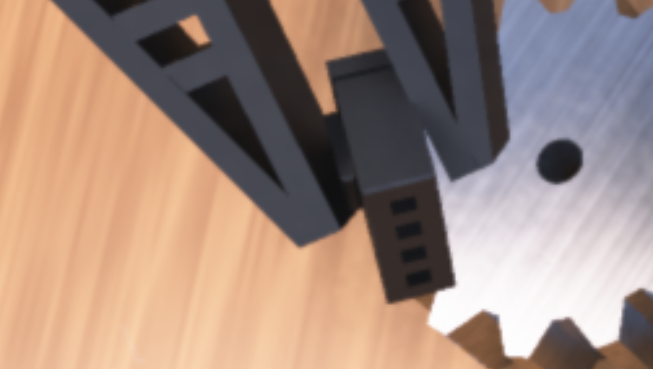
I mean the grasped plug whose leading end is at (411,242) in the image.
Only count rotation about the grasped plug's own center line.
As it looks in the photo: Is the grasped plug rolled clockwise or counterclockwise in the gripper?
Clockwise
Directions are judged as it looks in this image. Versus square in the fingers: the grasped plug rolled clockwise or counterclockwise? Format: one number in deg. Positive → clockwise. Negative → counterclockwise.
18
